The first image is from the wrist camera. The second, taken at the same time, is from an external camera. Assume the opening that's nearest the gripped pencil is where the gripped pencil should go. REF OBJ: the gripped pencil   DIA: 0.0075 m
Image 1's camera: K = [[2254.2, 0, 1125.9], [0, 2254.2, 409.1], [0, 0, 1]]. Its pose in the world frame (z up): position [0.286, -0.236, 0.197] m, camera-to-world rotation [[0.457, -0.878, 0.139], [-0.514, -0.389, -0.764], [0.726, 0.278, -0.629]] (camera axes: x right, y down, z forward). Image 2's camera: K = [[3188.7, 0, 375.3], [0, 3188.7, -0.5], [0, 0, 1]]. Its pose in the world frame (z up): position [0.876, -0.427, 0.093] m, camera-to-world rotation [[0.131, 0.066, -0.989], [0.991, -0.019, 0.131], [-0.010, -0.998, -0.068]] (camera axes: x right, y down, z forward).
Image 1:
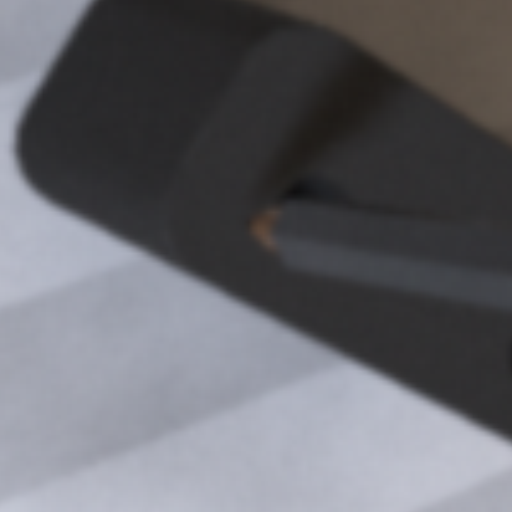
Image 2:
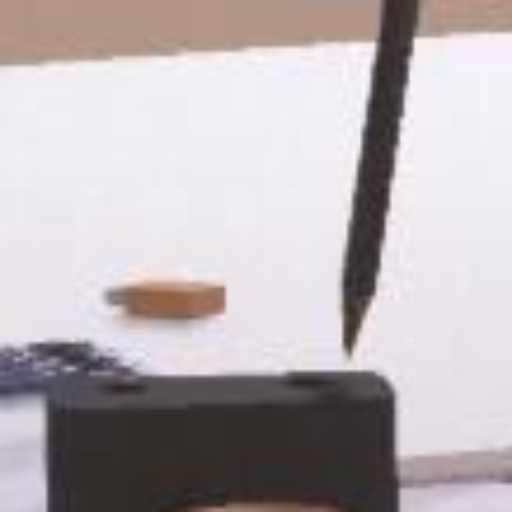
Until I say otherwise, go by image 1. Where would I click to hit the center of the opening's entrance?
(313, 219)
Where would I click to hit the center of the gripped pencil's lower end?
(248, 224)
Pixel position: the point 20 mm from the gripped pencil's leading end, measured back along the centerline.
(335, 238)
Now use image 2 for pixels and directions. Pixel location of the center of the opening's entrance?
(307, 382)
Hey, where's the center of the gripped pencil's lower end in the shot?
(346, 360)
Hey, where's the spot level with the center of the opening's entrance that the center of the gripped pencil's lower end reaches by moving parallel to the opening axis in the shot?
(346, 377)
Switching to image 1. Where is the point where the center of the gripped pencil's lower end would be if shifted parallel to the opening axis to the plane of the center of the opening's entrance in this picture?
(233, 217)
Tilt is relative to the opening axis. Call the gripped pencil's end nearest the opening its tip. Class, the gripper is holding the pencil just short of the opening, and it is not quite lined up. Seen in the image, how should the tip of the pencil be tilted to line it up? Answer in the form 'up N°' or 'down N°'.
up 6.7°
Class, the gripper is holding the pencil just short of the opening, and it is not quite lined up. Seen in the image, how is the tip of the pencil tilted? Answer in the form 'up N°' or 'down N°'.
down 6.7°
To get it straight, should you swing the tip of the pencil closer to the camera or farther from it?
closer
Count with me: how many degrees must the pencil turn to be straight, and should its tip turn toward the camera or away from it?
7.8 degrees, toward the camera.
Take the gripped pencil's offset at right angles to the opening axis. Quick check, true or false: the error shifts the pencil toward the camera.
True
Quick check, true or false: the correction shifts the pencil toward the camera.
False
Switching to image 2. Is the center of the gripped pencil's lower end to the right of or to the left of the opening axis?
Right
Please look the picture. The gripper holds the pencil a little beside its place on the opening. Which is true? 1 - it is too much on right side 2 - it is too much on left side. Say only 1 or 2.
1
